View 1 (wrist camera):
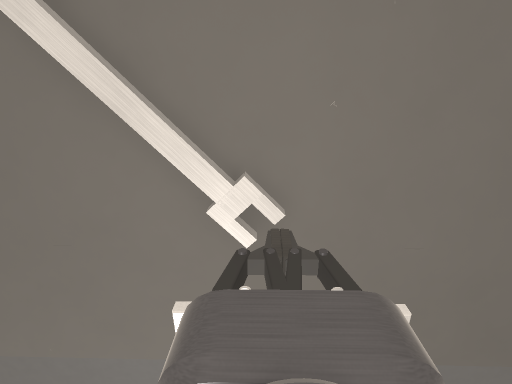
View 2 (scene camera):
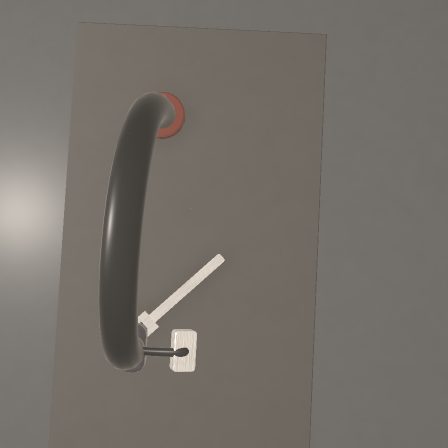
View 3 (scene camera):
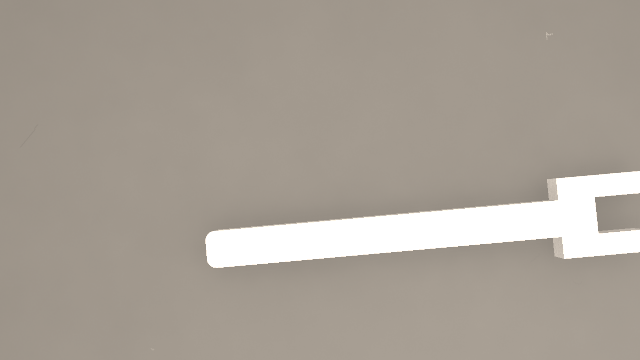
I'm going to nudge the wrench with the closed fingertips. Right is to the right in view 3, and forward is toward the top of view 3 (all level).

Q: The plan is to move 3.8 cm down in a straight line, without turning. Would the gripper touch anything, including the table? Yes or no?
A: Yes
